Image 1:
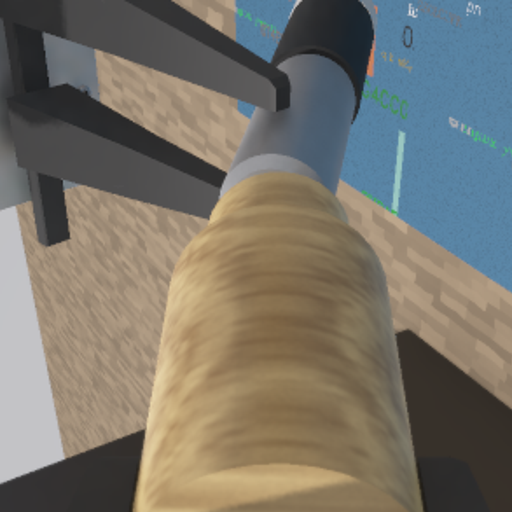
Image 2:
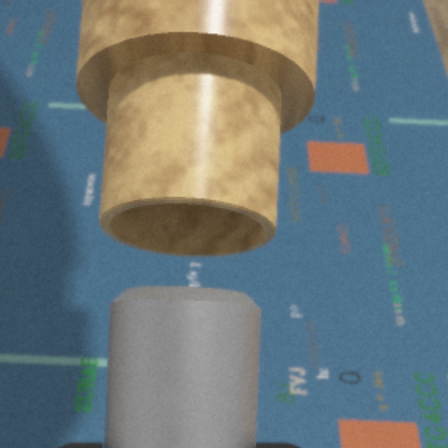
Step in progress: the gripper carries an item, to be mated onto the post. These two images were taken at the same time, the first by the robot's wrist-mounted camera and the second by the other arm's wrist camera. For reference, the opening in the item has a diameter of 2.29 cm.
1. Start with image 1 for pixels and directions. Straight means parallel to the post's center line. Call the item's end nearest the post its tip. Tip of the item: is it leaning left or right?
Left.
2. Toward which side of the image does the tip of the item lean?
Left
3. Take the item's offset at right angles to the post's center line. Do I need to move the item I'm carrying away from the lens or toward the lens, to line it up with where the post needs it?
I need to move it away from the lens.
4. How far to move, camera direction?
0.8 mm away from the camera.
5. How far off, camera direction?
0.8 mm too close to the camera.
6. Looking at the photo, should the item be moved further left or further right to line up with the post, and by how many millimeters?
Further left, 2.3 mm
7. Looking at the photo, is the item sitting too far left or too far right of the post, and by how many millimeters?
Too far right, 2.3 mm
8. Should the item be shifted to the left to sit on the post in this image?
Yes
